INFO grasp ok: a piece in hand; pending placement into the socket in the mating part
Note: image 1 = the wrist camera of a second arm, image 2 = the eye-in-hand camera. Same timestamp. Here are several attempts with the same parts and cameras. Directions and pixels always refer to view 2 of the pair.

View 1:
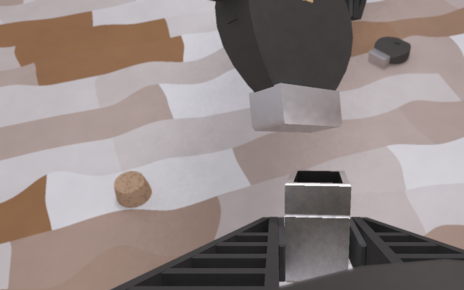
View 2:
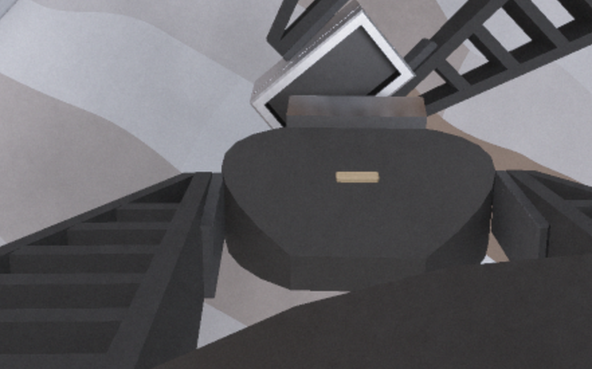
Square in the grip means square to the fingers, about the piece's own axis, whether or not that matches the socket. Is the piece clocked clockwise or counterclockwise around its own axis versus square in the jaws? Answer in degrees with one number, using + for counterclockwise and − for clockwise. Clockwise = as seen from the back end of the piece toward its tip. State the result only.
0

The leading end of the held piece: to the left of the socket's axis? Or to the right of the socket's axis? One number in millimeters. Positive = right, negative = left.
3.4

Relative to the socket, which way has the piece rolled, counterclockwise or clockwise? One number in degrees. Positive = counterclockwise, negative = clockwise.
-40

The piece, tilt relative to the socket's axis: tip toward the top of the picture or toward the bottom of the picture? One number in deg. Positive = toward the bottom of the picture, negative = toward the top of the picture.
-11

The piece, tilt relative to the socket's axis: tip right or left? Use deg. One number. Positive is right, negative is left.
3

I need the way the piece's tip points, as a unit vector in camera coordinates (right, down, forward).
[0.06, -0.44, 0.89]

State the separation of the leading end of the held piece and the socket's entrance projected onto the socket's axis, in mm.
11.9

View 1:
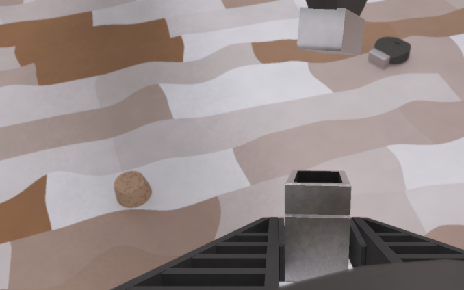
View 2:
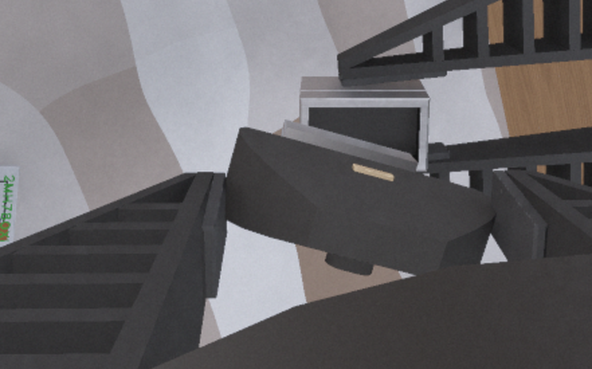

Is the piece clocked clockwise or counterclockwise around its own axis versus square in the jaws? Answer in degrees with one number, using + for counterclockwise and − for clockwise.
-16

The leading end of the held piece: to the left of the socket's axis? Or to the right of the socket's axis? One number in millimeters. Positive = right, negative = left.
-5.8

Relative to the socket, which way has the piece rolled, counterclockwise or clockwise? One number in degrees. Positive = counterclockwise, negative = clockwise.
-16

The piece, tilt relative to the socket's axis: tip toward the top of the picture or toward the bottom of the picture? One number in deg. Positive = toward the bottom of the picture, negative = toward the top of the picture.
4

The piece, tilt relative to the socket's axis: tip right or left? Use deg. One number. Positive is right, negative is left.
-5

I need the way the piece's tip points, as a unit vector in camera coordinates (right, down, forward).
[-0.05, -0.21, 0.98]

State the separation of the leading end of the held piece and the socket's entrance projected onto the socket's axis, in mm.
30.7

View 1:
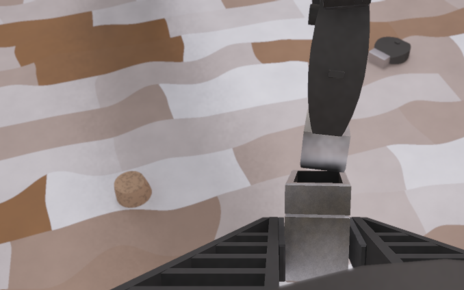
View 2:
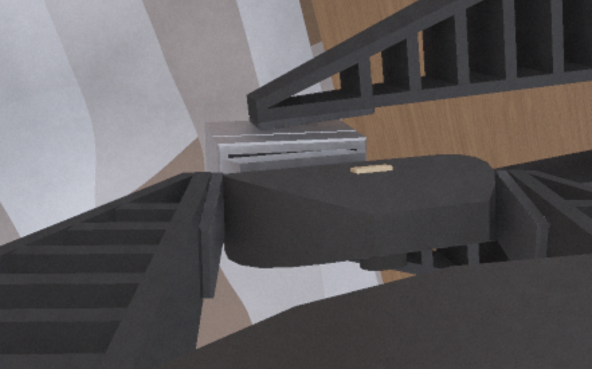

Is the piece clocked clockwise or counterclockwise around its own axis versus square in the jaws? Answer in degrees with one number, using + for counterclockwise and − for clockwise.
2

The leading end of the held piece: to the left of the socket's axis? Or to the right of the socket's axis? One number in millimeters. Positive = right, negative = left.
-2.7

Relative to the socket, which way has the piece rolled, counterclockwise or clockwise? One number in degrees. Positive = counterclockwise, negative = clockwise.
0

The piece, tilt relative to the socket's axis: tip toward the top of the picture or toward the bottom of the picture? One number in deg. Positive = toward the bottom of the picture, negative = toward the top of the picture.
6

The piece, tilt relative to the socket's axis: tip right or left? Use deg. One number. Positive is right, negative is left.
-13

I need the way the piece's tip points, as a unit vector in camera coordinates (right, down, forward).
[-0.40, -0.10, 0.91]

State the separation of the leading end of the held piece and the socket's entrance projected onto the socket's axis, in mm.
4.8
